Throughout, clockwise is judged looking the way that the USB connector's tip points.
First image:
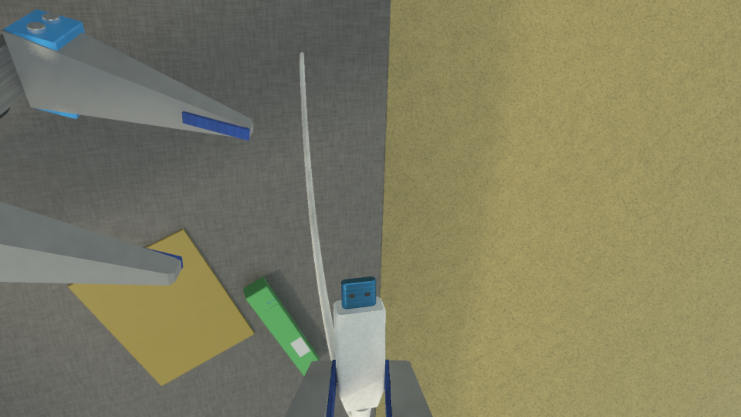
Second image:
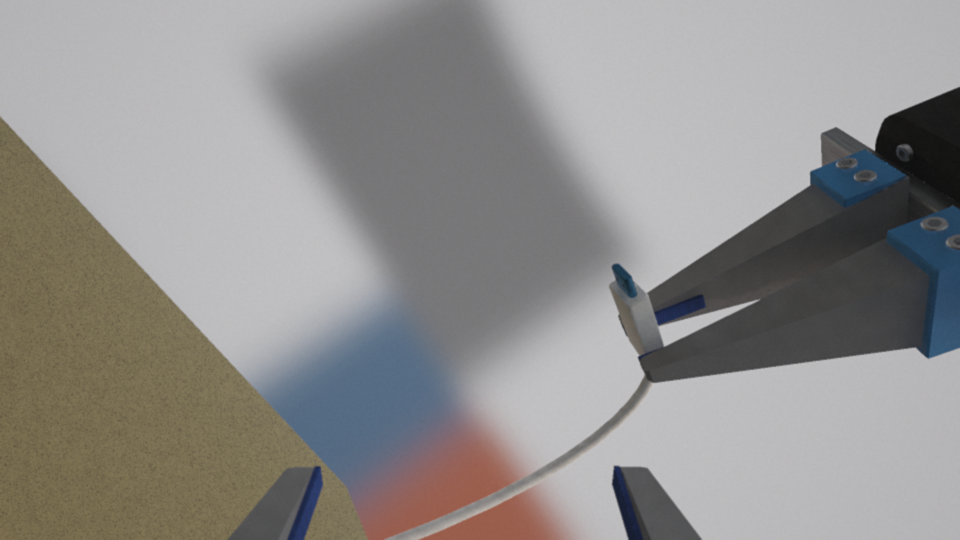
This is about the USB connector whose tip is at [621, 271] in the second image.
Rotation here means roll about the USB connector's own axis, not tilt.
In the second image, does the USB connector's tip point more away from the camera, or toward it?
Toward

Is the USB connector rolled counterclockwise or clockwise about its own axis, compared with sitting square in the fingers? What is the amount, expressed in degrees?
Clockwise, 11.4 deg
